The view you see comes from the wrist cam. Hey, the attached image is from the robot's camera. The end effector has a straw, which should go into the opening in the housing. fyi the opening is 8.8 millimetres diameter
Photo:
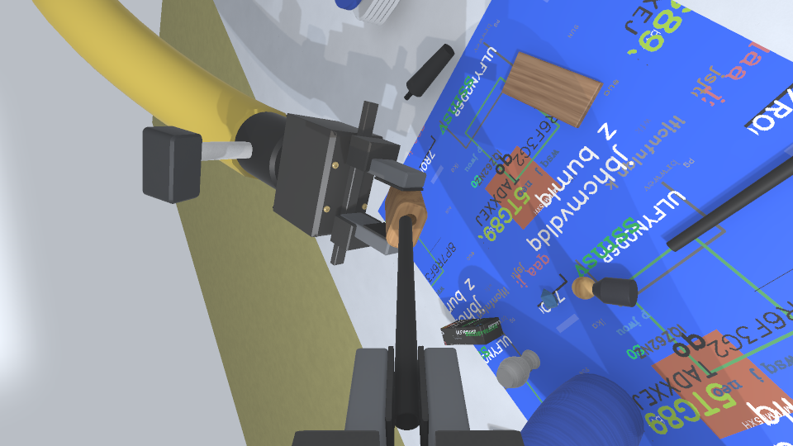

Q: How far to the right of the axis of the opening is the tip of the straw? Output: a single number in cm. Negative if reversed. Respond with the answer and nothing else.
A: -0.29
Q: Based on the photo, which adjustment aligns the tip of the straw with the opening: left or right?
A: right
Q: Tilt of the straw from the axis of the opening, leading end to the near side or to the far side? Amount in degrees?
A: 1° to the near side
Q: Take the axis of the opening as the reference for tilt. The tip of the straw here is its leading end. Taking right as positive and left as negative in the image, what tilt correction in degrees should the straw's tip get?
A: -4°
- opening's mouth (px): (409, 220)
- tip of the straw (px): (405, 221)
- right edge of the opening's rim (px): (416, 219)
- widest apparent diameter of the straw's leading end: 13 px
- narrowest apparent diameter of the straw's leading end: 12 px
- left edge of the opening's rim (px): (403, 221)
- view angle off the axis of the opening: 25°
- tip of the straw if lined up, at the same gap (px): (410, 221)
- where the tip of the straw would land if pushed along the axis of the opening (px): (405, 220)
